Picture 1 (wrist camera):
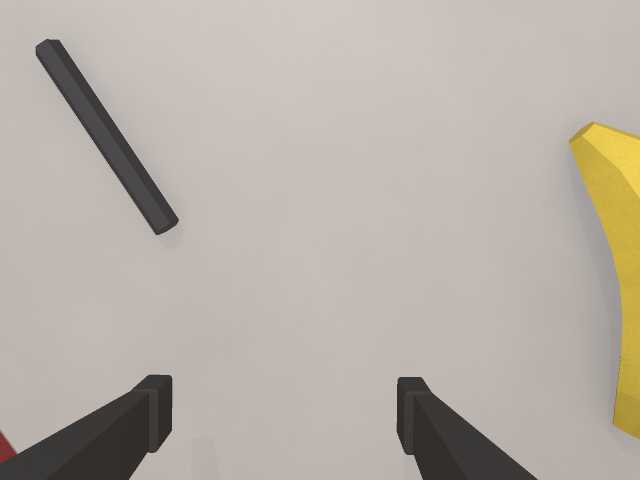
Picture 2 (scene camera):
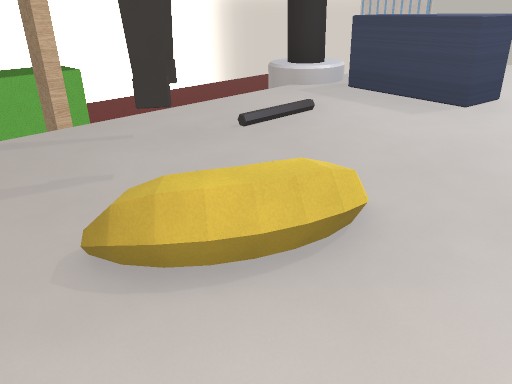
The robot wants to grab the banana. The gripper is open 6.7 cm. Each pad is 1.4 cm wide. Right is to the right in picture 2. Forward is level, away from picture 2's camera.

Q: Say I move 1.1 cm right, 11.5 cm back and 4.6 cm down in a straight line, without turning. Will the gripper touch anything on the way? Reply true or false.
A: true
